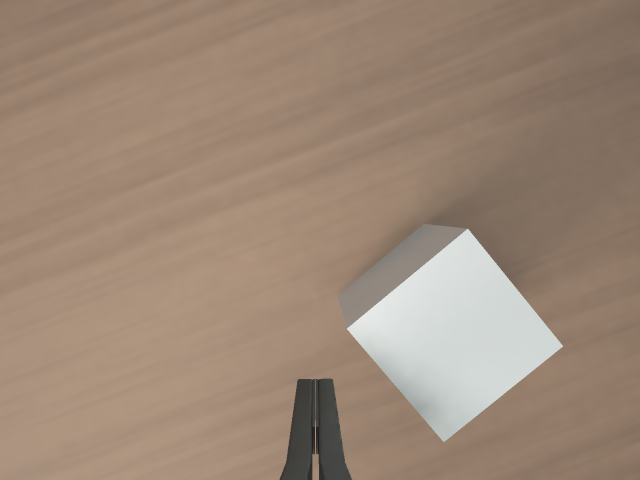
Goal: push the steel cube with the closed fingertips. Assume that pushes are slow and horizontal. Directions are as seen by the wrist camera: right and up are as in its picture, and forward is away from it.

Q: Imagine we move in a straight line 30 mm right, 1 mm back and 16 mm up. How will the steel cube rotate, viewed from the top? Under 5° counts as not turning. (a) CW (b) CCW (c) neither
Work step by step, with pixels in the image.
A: The push goes from (315, 392) to (403, 344).
In the image, it goes mostly right.
The center of mass is at (432, 316). Projected to the push's height, it's at (441, 324).
The push's line passes through the center of mass.
Pushing right, through the center of mass, slides it with almost no turn.
Answer: c

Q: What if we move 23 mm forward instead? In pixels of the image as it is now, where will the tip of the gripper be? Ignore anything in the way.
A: (316, 369)

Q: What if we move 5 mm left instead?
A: (300, 392)

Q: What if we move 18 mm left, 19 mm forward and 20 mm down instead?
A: (269, 423)
